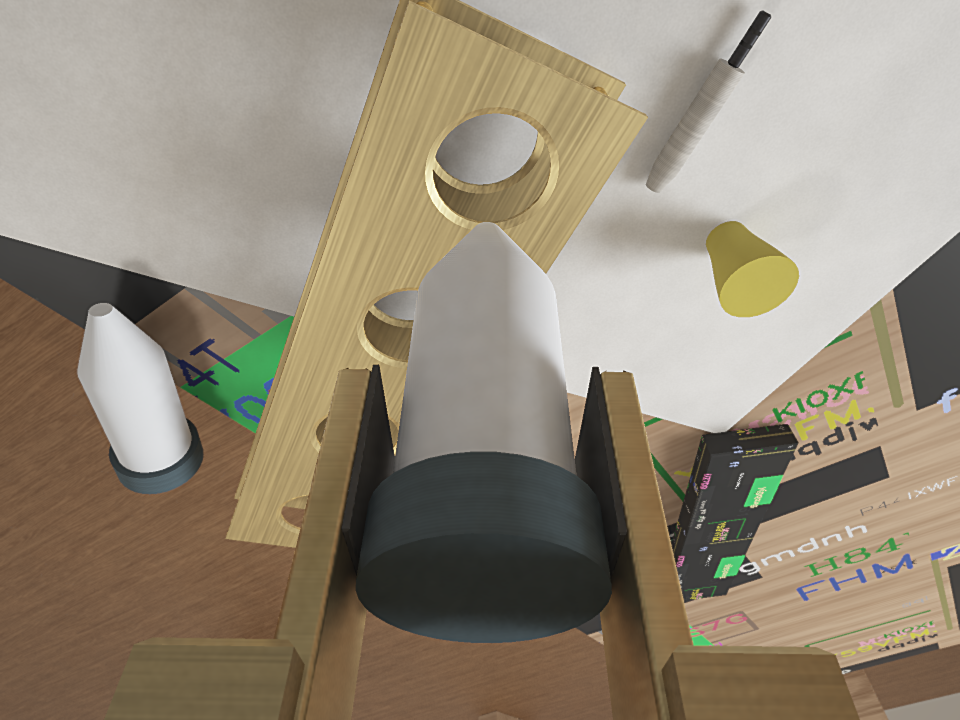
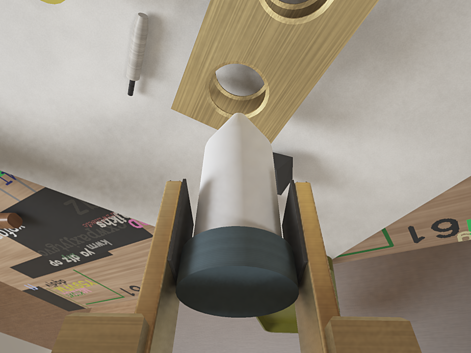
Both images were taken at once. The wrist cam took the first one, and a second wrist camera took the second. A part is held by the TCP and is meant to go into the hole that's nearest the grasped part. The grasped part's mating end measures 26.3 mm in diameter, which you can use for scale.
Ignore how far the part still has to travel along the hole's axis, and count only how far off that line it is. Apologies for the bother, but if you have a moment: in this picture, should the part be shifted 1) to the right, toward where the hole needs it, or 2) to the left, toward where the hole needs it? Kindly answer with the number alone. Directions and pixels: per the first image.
1

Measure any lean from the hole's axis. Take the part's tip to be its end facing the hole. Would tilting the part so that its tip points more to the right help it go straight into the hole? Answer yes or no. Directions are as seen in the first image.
no

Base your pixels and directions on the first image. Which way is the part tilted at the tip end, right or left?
Right

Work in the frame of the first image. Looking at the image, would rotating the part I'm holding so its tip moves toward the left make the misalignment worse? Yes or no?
No
